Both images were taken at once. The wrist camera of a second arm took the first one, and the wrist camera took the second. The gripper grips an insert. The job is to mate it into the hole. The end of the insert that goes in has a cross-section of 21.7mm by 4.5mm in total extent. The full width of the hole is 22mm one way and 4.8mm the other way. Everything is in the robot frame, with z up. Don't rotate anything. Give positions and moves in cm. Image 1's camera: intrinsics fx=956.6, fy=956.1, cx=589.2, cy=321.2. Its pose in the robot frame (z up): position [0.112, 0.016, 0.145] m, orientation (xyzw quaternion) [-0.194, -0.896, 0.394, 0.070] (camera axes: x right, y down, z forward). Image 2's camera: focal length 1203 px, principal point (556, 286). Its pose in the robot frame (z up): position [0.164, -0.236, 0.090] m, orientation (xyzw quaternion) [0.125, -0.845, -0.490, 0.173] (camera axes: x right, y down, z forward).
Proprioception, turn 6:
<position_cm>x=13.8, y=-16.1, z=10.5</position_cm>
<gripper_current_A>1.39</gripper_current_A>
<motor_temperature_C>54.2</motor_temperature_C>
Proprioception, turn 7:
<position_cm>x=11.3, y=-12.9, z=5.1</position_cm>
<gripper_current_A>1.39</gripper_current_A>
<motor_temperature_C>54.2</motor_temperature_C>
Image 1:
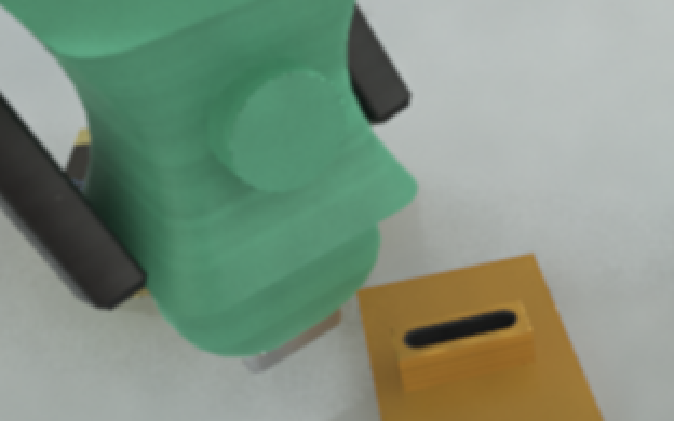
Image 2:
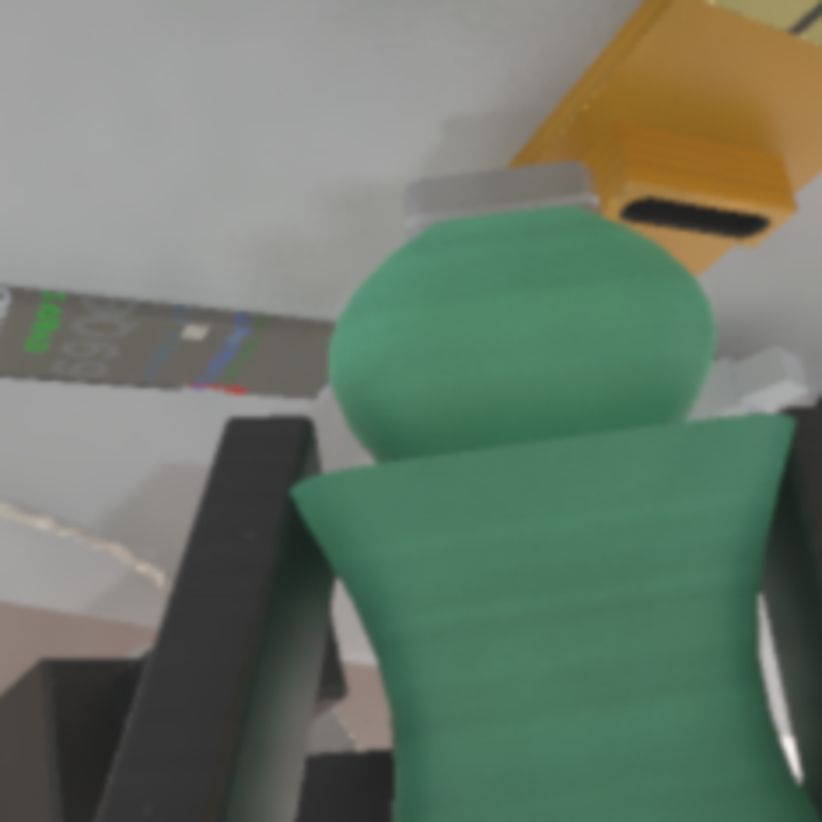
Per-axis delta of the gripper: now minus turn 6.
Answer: x=-2.5, y=3.2, z=-5.4
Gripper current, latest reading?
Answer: 1.39 A
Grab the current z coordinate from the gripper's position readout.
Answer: 5.1
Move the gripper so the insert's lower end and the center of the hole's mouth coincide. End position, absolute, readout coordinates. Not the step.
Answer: x=8.2, y=-12.1, z=4.9
